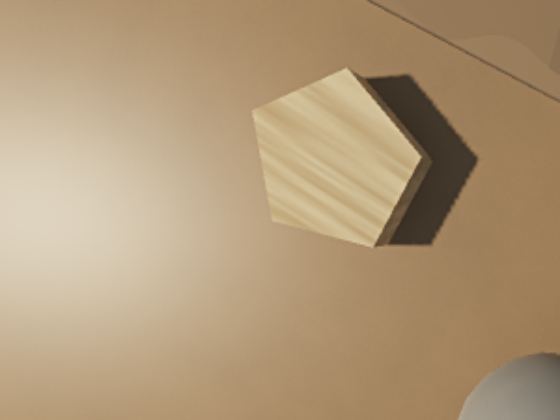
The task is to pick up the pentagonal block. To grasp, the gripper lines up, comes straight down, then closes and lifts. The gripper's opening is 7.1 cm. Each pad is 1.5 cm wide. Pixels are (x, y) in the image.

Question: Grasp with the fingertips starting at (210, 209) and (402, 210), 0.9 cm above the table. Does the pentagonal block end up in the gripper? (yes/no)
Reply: no
